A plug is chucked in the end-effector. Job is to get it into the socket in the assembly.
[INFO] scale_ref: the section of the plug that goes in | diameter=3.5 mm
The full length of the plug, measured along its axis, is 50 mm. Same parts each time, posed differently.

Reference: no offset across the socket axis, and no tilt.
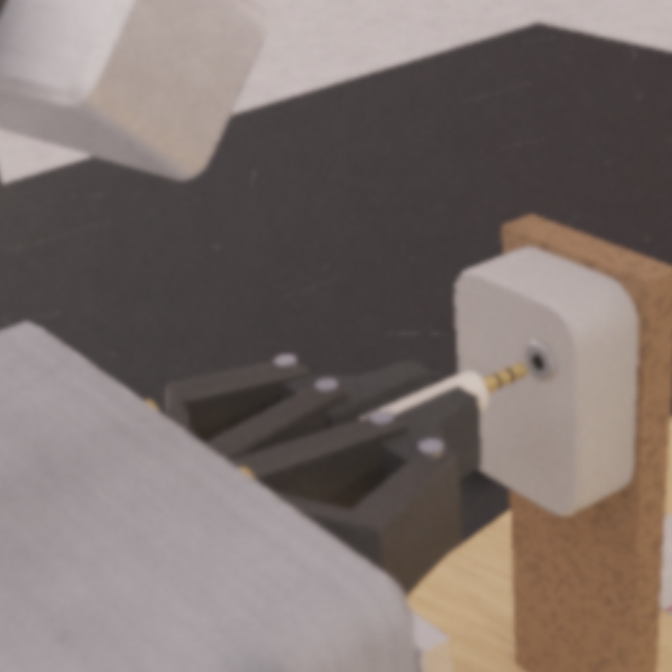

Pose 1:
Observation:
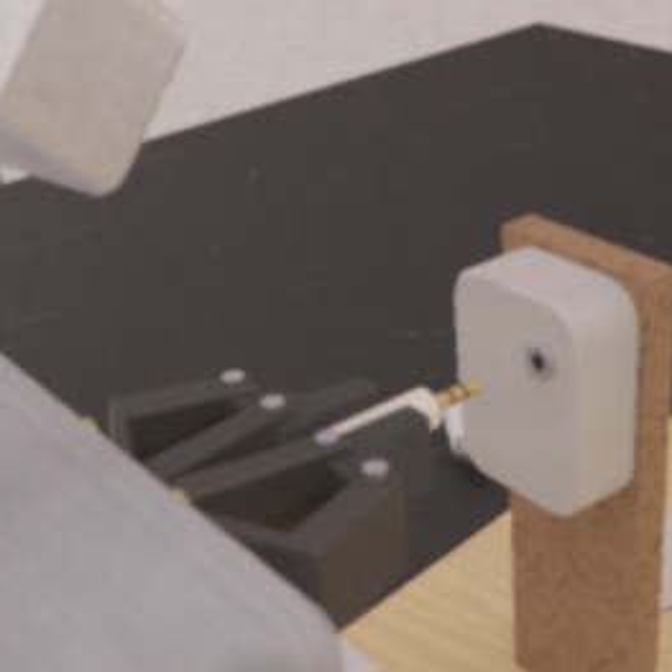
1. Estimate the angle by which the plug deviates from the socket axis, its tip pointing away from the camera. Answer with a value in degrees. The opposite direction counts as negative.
0
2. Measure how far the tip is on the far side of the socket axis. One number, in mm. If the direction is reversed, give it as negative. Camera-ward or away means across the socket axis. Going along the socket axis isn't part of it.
-1.0
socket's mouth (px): (538, 362)
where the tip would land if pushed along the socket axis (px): (538, 357)

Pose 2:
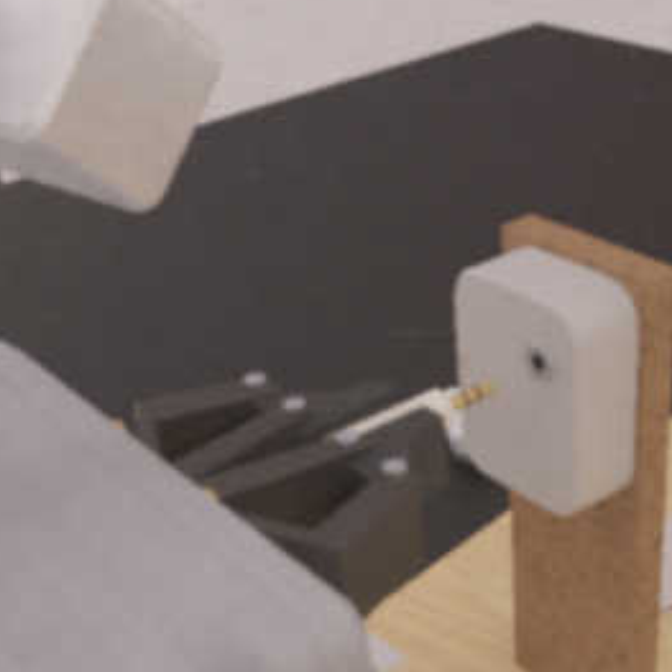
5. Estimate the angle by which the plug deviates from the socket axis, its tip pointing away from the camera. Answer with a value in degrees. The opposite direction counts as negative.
0
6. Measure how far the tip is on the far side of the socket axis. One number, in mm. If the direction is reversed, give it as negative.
6.7
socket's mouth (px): (538, 362)
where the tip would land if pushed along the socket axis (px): (522, 372)

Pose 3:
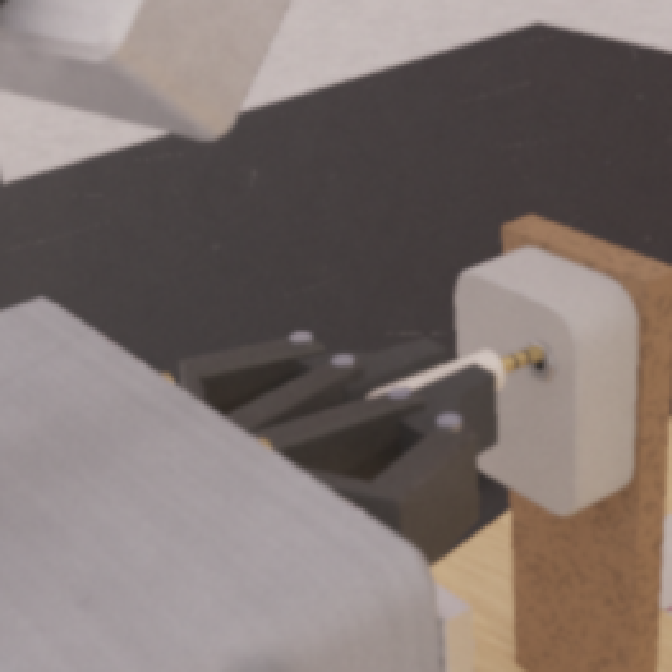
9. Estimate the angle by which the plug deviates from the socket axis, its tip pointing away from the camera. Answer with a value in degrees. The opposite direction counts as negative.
1
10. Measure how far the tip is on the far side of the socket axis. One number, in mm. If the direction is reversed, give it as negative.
-2.5
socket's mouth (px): (538, 362)
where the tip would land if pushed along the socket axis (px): (541, 351)

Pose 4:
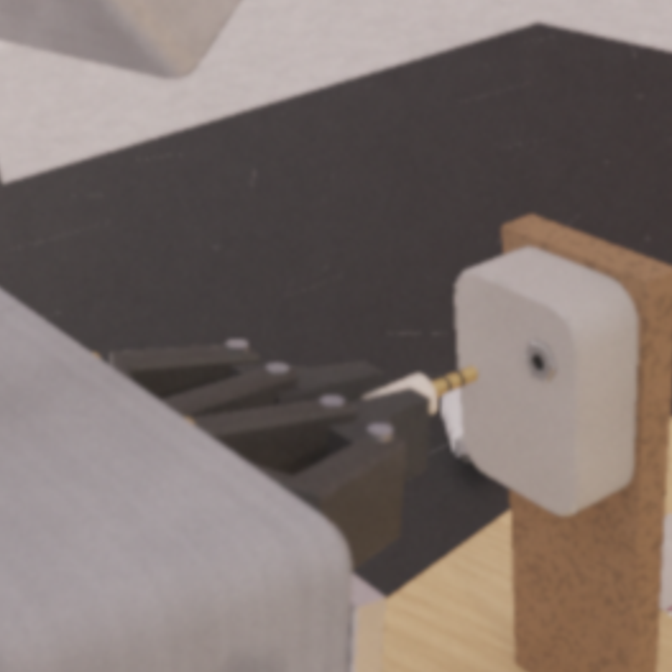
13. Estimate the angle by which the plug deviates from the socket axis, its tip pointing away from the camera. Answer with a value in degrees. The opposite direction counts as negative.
1
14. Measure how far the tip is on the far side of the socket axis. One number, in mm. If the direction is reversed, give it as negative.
0.9
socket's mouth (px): (538, 362)
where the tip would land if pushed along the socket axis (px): (529, 348)

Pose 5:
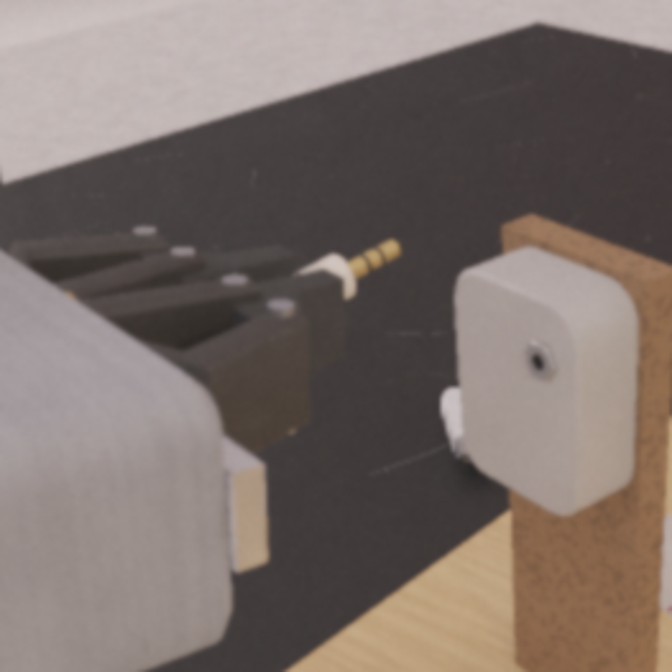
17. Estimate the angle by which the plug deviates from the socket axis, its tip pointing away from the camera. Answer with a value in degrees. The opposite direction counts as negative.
-3
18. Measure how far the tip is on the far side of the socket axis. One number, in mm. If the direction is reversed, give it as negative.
-4.0
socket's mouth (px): (538, 362)
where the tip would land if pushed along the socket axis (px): (492, 211)

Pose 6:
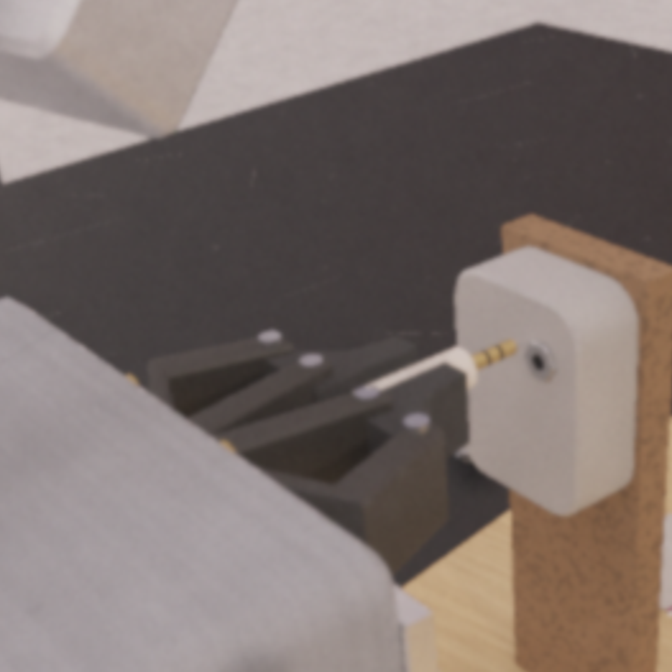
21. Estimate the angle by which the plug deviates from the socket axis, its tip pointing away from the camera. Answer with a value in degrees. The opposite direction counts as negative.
0
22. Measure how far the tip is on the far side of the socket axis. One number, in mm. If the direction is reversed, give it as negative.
-3.7
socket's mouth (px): (538, 362)
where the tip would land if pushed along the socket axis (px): (537, 335)

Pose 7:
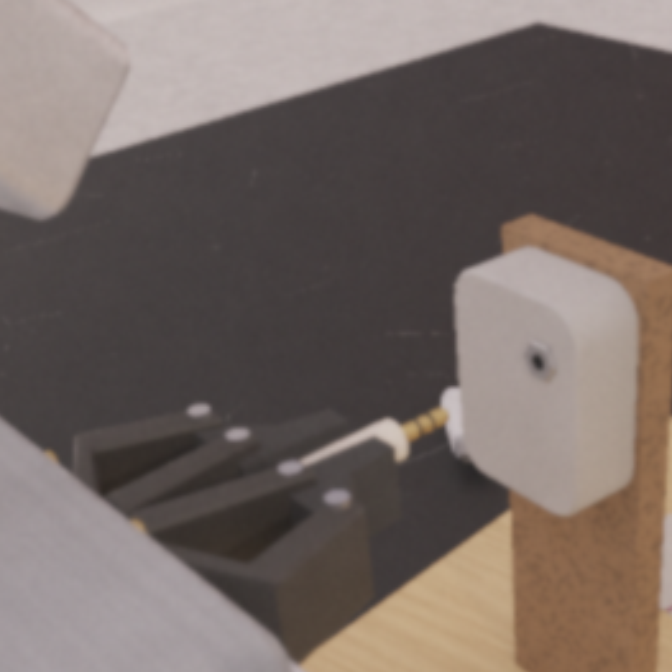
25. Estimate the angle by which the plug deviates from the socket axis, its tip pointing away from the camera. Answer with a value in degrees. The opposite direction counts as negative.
0
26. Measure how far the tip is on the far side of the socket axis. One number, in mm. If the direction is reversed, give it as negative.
1.3
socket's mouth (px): (538, 362)
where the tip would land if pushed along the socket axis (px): (538, 371)
